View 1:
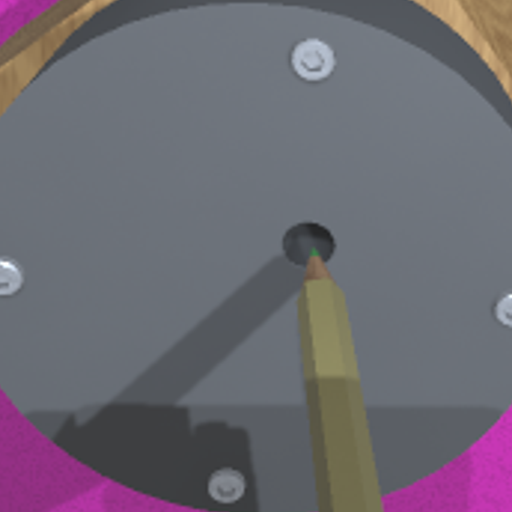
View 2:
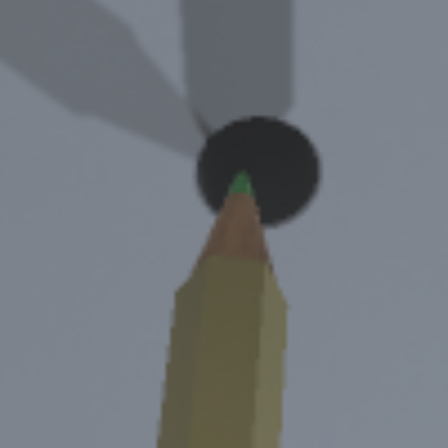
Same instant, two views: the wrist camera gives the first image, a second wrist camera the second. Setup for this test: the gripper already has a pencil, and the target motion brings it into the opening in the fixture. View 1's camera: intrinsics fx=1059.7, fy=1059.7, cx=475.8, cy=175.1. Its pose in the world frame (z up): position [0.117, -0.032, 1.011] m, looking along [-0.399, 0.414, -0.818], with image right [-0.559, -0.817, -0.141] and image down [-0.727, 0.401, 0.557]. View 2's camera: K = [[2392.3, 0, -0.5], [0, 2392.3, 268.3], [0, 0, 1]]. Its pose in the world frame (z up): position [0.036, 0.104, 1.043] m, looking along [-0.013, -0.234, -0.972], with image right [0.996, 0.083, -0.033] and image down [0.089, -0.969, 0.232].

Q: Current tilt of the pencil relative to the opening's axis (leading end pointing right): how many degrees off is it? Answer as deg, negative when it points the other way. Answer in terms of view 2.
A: 5.0
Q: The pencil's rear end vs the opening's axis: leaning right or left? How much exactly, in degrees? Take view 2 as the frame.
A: Left, 5.0 deg
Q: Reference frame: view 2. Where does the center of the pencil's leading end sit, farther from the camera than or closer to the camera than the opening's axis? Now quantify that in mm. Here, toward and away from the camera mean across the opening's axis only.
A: Farther, 0.1 mm
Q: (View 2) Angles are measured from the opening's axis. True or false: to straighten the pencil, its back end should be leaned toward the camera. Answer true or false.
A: true
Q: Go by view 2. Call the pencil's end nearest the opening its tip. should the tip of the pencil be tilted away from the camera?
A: yes
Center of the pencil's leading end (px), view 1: [313, 250]
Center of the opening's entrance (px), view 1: [308, 246]
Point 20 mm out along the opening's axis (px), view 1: [301, 308]
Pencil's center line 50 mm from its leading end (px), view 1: [340, 435]
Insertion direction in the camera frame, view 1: [-0.09, -0.43, 0.90]
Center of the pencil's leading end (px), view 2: [242, 176]
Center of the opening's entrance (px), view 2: [257, 173]
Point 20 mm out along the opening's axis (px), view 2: [269, 312]
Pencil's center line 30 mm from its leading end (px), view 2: [219, 432]
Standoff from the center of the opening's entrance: 0.2 mm
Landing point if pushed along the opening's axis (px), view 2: [242, 175]
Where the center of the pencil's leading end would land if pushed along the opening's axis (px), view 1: [313, 249]
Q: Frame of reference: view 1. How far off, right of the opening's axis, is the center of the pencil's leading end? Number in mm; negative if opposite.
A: 1.0
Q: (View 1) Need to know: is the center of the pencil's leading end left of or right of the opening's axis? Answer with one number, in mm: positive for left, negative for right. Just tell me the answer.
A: -1.0
